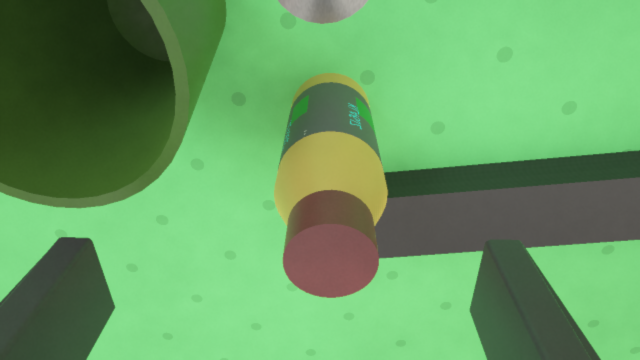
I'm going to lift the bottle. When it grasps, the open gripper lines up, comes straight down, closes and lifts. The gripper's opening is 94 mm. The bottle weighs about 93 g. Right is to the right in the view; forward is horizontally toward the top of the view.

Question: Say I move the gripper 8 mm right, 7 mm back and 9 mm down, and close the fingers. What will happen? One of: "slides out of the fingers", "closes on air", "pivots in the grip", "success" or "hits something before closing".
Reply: closes on air
